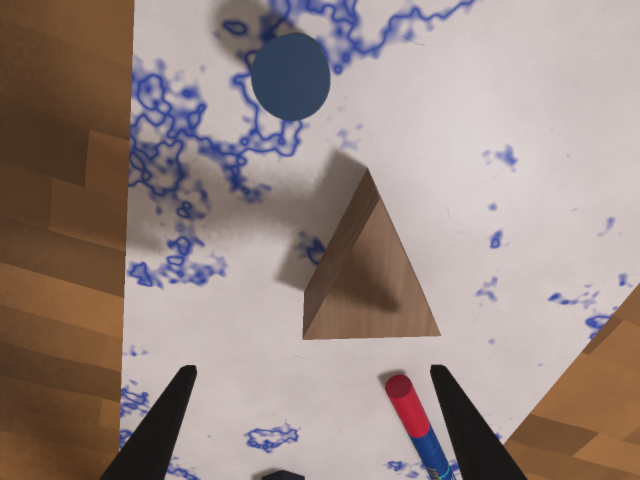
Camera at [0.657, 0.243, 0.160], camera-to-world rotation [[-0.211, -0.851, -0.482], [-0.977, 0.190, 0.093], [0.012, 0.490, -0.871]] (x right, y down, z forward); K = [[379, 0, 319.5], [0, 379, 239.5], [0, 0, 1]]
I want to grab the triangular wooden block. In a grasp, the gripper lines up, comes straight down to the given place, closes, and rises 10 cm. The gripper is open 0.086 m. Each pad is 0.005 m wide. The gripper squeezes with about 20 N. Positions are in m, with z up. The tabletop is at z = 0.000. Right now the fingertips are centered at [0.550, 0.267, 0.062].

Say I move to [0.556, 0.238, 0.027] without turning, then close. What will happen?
It's held firmly, and lifts cleanly.
